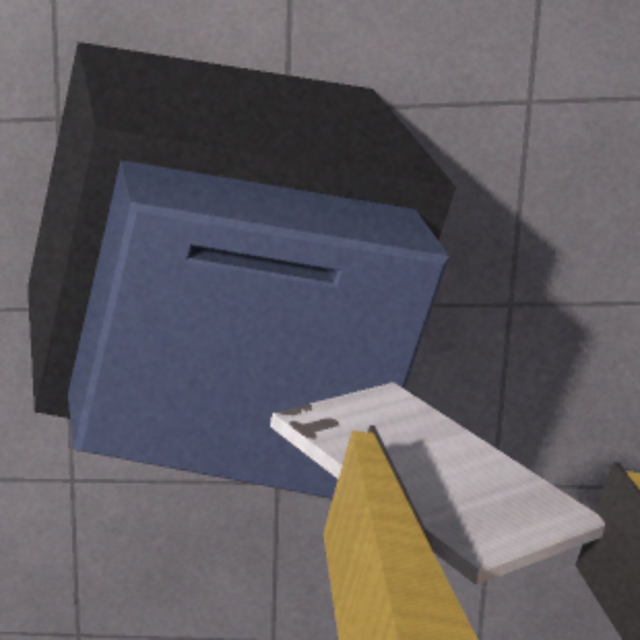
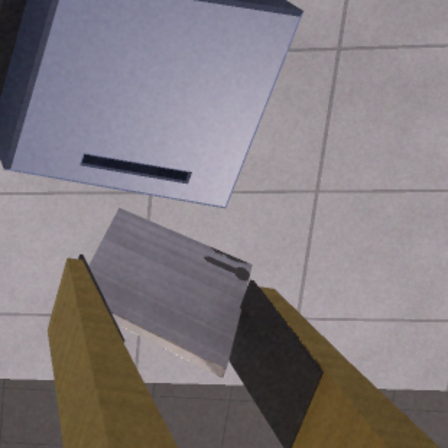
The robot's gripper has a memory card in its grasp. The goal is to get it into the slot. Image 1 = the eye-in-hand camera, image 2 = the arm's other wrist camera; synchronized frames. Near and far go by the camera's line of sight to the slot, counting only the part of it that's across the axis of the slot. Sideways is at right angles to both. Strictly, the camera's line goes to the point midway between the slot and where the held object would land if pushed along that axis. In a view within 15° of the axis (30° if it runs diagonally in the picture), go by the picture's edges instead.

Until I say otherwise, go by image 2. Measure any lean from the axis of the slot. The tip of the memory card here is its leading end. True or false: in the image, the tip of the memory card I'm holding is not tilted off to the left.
True
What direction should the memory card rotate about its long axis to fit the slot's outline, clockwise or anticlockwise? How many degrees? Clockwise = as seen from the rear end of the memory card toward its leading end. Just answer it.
clockwise, 2°
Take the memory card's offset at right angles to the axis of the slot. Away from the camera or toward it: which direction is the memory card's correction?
Away from the camera.
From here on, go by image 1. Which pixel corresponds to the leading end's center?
x=332, y=403
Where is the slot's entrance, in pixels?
x=263, y=265
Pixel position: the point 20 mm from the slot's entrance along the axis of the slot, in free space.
x=292, y=333
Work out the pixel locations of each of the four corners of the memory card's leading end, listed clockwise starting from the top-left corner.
x=271, y=412, x=392, y=381, x=389, y=394, x=269, y=425
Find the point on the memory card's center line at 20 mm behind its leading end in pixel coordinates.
x=456, y=490
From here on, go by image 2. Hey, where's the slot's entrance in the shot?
x=135, y=168
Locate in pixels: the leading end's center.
x=181, y=238
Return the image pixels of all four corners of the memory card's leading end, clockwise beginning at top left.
x=119, y=207, x=252, y=264, x=249, y=272, x=116, y=215
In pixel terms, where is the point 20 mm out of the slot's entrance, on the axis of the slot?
x=170, y=219
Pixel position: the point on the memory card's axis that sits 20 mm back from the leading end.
x=160, y=294
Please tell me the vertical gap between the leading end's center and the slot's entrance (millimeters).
31.6 mm
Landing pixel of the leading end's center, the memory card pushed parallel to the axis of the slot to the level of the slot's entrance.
x=124, y=154
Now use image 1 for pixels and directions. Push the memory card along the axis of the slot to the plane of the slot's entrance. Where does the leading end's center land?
x=280, y=285
